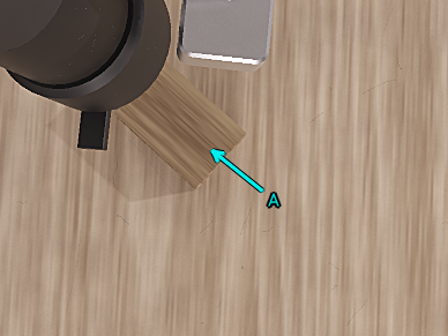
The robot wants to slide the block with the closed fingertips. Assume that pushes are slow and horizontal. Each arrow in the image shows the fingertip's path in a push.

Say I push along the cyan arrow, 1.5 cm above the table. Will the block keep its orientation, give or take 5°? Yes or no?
Yes

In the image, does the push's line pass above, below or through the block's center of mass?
Through it

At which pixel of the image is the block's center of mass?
[180, 125]

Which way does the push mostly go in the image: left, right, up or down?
left

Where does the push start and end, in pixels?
From [261, 190] to [213, 151]
